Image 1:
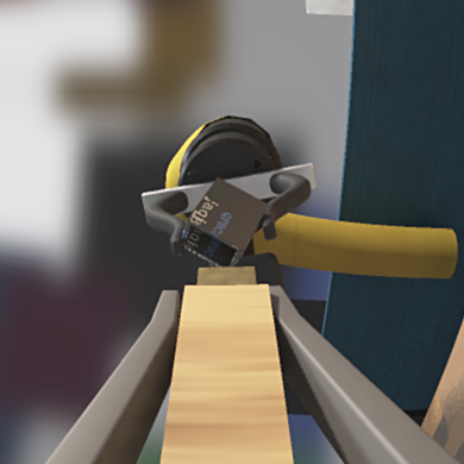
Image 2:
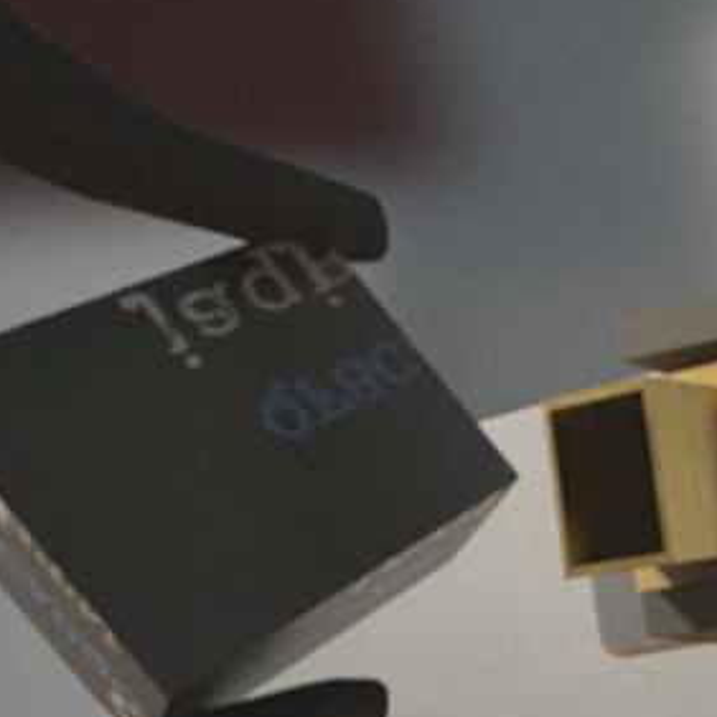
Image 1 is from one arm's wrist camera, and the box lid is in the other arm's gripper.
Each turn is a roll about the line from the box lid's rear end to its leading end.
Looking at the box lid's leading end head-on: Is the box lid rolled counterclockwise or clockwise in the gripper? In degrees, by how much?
26 deg clockwise

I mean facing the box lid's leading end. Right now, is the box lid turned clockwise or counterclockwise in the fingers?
clockwise

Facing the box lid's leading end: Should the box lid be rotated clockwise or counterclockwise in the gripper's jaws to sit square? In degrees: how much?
26 deg counterclockwise
